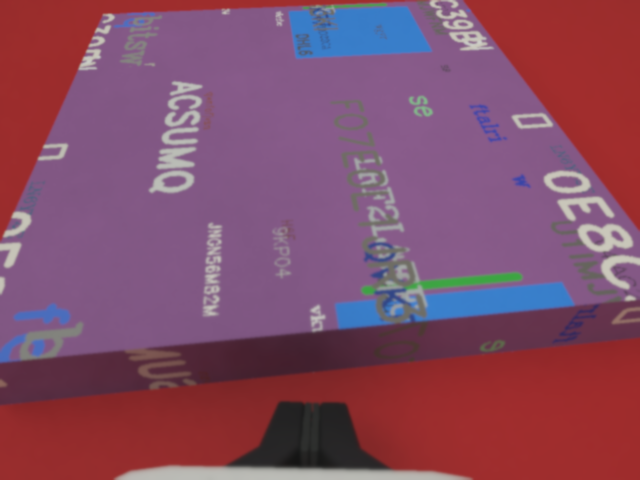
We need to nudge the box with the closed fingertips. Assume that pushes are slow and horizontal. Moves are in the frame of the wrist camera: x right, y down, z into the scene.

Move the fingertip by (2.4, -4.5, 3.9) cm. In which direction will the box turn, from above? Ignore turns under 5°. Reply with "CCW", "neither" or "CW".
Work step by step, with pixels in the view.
The push goes from (312, 418) to (379, 254).
In the view, it goes mostly up.
The center of mass is at (305, 136). Projected to the push's height, it's at (305, 144).
The push's line passes right of the center of mass.
Pushing up, right of the center of mass, turns it counterclockwise.
Answer: CCW

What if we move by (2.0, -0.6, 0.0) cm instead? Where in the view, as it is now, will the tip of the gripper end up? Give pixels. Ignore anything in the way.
(381, 395)

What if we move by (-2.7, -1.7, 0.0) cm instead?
(218, 356)

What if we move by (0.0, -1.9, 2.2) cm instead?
(313, 333)
